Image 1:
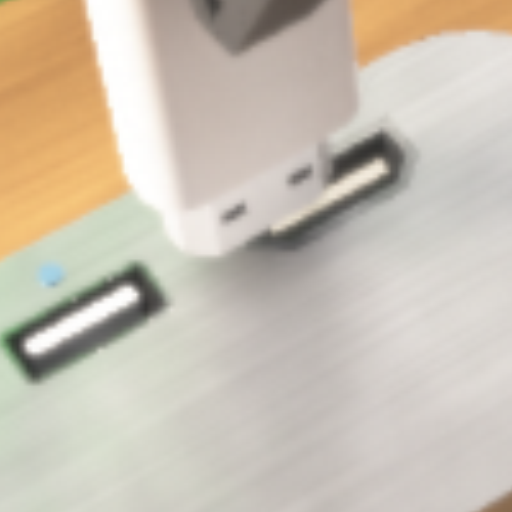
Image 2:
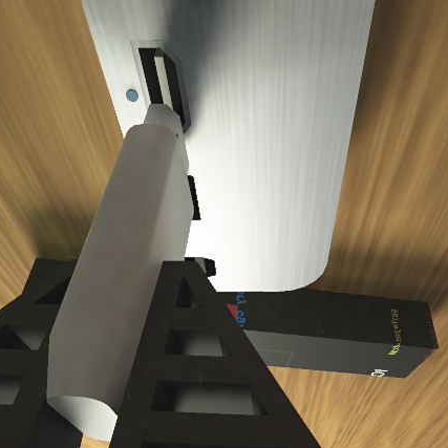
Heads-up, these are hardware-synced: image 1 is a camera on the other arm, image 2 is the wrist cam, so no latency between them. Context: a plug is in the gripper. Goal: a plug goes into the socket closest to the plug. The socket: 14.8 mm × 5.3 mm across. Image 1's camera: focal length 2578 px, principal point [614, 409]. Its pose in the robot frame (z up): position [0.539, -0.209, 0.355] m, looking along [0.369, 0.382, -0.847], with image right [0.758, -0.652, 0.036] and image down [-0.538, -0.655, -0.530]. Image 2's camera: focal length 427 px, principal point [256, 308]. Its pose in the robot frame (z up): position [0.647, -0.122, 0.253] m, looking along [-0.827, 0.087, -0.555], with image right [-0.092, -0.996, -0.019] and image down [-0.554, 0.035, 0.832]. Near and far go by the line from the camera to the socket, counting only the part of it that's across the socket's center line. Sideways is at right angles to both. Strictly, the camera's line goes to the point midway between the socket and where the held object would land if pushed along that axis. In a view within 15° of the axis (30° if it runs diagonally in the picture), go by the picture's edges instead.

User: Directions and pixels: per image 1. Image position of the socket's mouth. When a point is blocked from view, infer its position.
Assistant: [327, 190]
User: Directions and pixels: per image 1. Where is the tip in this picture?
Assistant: [256, 210]
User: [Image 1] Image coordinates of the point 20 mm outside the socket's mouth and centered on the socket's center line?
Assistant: [311, 30]
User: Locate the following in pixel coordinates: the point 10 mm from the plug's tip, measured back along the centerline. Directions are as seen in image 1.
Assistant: [243, 129]
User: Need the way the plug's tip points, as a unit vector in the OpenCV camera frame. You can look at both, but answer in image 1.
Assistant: [-0.01, 0.56, 0.83]
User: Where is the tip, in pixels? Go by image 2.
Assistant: [172, 141]
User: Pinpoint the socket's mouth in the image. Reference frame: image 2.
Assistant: [164, 94]
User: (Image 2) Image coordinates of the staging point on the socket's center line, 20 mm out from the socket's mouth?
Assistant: [144, 174]
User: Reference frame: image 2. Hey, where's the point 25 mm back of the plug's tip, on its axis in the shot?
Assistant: [143, 248]
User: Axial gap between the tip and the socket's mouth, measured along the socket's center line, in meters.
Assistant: 0.003 m
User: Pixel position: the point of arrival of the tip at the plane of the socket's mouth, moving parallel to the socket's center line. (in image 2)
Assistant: [174, 131]
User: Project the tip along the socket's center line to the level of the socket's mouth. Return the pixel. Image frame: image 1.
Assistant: [259, 231]
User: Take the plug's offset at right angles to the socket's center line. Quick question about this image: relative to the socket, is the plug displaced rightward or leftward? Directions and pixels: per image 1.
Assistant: It's displaced leftward.
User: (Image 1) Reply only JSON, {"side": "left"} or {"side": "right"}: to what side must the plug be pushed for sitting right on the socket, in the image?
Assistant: {"side": "right"}
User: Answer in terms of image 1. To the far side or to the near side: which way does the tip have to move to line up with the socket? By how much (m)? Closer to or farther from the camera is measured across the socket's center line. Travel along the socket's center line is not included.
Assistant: 0.003 m to the far side
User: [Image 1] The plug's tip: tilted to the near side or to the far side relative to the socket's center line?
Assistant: Near side
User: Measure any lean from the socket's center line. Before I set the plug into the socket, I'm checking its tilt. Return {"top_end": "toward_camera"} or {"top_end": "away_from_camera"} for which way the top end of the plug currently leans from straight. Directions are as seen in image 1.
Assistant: {"top_end": "away_from_camera"}
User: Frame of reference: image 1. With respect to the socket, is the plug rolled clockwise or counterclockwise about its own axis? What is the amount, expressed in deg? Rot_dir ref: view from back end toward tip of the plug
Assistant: 1 deg counterclockwise
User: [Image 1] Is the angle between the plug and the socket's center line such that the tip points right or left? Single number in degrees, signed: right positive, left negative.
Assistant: 1
